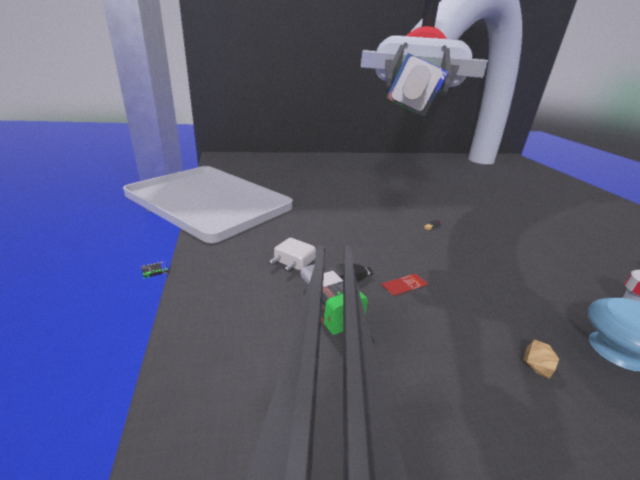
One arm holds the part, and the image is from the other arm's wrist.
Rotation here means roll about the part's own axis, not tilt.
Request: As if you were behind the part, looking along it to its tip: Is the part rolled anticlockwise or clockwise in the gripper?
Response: anticlockwise
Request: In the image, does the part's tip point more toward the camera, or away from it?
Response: toward
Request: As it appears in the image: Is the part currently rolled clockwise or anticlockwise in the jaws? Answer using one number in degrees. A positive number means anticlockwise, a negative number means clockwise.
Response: -18
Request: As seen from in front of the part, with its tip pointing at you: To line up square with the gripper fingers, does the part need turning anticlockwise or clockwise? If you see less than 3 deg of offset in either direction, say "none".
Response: anticlockwise
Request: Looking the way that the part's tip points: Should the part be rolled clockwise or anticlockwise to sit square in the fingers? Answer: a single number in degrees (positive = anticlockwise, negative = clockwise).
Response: -18
